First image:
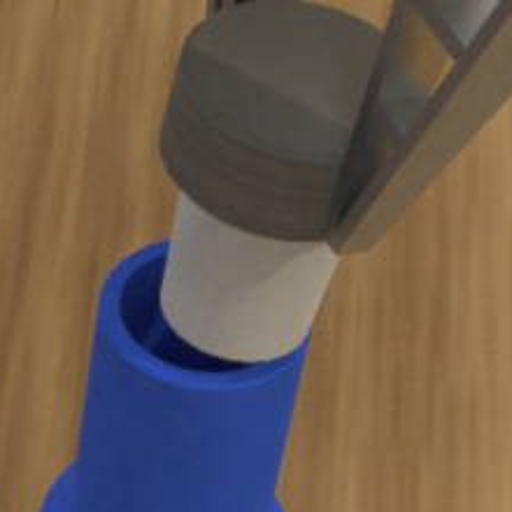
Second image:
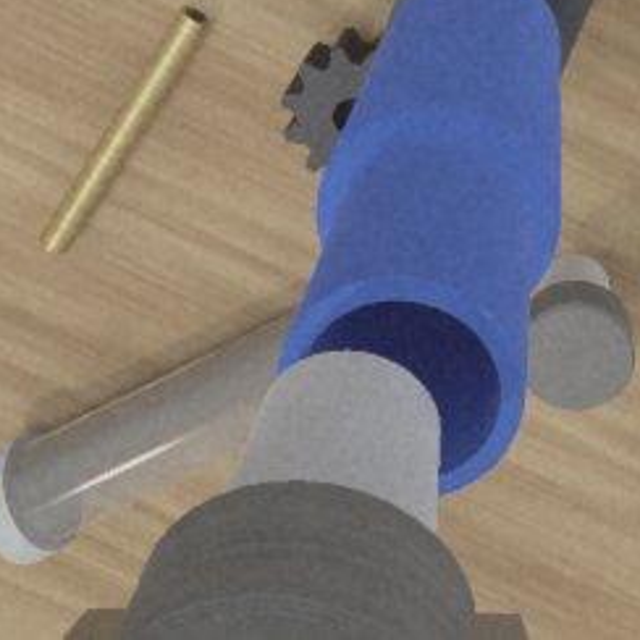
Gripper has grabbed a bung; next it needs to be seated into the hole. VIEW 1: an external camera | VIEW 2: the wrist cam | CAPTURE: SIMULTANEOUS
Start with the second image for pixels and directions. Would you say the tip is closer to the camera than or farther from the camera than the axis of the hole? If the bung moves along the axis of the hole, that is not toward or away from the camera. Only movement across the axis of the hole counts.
farther
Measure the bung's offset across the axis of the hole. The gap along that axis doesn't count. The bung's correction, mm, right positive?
5 mm
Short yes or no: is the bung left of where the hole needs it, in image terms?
Yes
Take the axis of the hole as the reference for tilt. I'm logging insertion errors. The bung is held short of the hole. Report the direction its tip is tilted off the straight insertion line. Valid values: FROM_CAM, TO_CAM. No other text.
TO_CAM
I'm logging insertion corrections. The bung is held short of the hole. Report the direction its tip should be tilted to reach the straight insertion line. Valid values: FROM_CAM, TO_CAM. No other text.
FROM_CAM
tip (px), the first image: [235, 308]
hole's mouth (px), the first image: [205, 309]
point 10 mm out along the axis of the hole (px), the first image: [215, 255]
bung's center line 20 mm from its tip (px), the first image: [270, 191]
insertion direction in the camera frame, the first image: [-0.02, 0.58, 0.82]
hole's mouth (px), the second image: [400, 392]
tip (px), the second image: [350, 426]
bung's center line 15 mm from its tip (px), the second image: [326, 530]
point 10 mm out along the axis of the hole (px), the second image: [388, 447]
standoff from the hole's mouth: 5 mm
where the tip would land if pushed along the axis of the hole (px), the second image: [356, 403]
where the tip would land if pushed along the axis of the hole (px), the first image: [230, 333]
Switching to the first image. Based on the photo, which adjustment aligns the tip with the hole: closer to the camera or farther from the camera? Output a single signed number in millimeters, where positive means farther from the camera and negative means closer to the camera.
4
